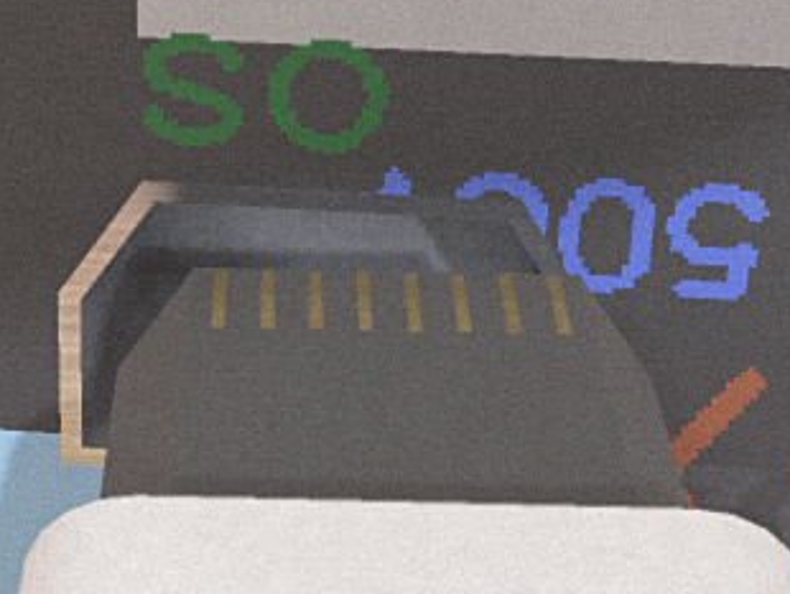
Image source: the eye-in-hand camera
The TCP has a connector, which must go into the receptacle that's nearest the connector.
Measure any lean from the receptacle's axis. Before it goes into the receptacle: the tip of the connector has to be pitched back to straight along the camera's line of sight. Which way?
Away from the lens
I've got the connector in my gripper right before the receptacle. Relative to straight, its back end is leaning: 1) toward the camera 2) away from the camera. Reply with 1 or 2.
2
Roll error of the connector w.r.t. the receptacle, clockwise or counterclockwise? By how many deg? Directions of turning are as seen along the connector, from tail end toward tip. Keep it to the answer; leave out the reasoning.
counterclockwise, 1.3°
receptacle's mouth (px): (324, 339)
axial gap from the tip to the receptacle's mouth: 6.9 mm
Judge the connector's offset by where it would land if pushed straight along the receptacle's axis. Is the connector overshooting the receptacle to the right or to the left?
right
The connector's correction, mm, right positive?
-2.5 mm
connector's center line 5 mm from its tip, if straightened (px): (383, 475)
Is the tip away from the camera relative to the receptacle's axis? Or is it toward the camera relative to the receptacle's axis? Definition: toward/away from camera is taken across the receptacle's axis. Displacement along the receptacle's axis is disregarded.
toward
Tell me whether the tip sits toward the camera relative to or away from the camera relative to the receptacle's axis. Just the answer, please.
toward
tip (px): (381, 395)
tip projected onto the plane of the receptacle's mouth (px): (378, 300)
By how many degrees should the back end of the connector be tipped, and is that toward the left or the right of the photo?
1.8°, toward the left.
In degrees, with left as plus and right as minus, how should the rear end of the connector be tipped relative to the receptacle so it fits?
+1.8°
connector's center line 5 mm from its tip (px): (387, 481)
